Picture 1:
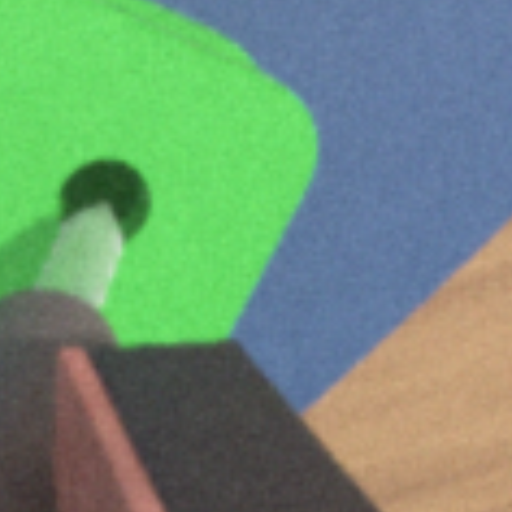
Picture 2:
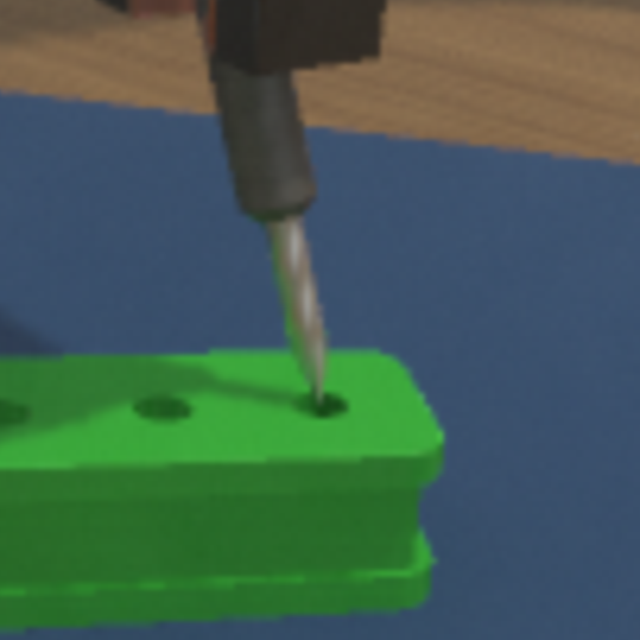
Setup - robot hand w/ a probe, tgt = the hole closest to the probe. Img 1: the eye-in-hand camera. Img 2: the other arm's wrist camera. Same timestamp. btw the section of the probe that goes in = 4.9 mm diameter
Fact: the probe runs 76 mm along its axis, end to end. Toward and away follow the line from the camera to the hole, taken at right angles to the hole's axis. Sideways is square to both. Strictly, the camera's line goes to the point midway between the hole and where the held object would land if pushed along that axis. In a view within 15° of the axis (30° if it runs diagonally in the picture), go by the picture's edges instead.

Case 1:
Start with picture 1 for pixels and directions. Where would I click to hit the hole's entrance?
(103, 204)
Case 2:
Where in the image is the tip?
(104, 205)
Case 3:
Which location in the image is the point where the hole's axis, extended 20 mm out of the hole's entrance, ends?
(149, 284)
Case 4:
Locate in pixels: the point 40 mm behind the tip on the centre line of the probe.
(7, 449)
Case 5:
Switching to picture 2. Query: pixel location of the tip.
(320, 402)
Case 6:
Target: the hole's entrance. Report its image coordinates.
(320, 404)
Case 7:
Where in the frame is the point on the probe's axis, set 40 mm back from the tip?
(257, 106)
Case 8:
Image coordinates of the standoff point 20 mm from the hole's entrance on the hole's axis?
(330, 263)
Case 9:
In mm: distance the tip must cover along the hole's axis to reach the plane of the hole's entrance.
0.3 mm
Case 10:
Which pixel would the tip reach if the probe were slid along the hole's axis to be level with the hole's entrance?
(320, 404)
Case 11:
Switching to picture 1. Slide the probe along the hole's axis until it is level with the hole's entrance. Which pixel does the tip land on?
(103, 204)
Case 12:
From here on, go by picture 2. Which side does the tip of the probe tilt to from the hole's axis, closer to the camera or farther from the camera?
Closer
